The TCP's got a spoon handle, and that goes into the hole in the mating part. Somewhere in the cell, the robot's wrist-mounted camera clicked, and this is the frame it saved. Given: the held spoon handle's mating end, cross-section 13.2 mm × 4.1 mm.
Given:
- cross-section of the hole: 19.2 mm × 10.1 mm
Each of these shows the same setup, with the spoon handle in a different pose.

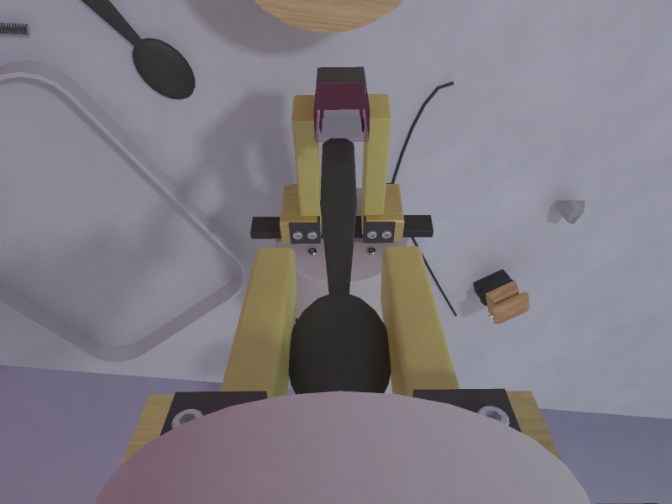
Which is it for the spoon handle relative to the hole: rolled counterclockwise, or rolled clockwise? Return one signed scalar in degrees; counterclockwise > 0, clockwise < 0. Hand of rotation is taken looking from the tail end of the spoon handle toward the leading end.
0
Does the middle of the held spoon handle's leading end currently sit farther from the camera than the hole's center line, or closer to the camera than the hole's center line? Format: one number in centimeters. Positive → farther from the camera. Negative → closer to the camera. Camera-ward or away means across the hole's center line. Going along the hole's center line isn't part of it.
0.41
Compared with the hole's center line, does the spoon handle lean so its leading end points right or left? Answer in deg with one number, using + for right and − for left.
0
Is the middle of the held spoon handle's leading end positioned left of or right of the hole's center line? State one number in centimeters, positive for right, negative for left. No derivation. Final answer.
-0.17
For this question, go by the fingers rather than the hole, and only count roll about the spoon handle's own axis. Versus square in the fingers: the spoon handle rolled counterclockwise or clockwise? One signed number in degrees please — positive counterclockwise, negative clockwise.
0
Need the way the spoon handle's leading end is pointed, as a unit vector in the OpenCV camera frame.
[0.00, -0.68, 0.73]

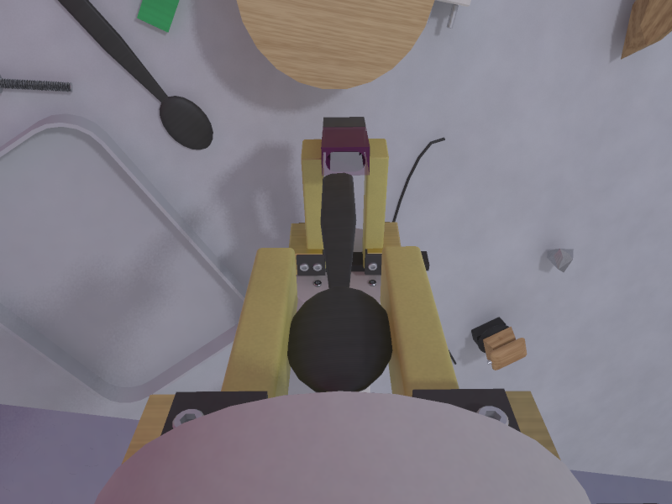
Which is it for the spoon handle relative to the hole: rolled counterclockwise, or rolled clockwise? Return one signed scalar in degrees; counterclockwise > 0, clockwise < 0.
4
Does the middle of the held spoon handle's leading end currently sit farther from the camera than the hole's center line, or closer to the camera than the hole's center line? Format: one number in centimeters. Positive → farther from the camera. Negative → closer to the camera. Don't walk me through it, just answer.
-0.20
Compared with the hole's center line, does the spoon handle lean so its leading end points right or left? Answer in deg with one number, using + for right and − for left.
0
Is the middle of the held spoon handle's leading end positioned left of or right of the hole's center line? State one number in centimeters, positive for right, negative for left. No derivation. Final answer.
-0.38
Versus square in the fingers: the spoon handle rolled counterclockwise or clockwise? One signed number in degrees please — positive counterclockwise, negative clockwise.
4
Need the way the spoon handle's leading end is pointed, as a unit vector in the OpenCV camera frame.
[0.00, -0.51, 0.86]

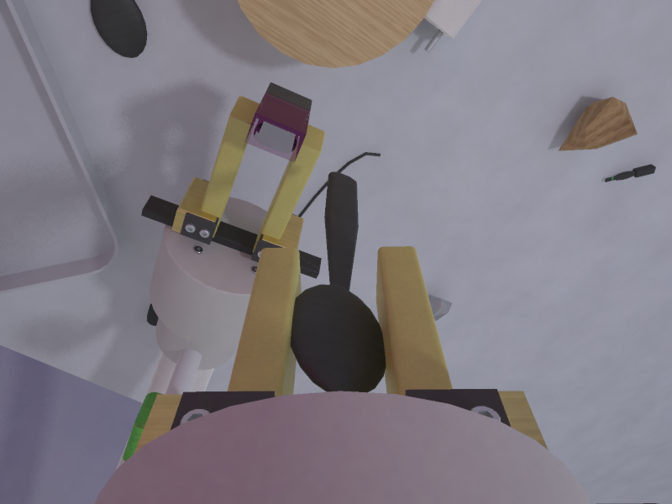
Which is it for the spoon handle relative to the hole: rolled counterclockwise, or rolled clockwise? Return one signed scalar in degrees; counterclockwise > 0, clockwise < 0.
1
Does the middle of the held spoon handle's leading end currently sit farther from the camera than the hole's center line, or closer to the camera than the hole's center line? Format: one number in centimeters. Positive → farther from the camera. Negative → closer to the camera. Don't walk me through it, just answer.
1.04
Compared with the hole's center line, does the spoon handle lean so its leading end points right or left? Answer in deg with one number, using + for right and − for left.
1
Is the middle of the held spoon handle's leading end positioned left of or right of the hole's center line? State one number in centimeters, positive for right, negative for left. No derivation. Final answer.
3.14
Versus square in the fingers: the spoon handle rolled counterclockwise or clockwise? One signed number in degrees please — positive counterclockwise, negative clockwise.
-24
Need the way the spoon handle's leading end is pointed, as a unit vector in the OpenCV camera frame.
[0.02, -0.51, 0.86]
